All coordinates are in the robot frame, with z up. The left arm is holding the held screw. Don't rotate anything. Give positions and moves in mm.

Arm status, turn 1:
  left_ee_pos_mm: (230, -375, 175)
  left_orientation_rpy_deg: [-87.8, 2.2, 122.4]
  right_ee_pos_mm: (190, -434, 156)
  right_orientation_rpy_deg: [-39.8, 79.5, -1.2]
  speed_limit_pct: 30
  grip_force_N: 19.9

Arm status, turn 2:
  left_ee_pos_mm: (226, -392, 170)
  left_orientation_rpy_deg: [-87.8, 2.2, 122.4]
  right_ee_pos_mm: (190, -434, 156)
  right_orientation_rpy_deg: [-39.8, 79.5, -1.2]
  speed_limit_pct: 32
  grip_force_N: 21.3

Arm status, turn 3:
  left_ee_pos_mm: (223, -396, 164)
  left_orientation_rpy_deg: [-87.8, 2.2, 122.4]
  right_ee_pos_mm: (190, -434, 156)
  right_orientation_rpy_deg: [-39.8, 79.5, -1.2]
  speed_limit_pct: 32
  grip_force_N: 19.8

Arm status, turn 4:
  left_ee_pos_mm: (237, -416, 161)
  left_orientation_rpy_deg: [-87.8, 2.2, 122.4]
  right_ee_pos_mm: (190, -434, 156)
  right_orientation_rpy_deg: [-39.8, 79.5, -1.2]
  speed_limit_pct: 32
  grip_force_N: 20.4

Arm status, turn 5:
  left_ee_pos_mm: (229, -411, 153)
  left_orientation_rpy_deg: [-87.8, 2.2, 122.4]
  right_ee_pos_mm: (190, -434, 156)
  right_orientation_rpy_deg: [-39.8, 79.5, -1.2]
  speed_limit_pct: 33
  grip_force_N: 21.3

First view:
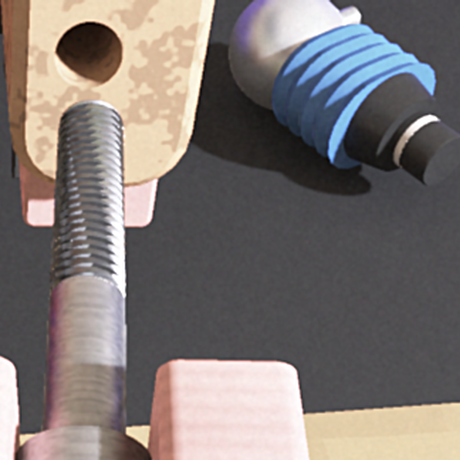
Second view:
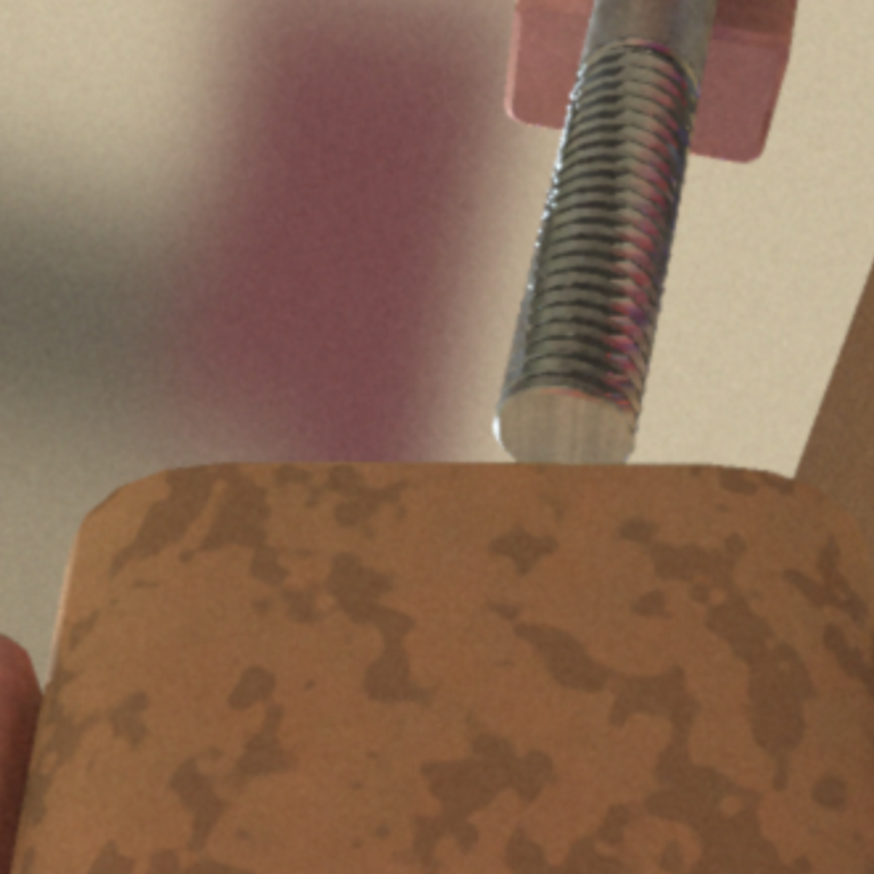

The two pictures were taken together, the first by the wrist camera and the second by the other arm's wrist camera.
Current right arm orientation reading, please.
[-39.8, 79.5, -1.2]
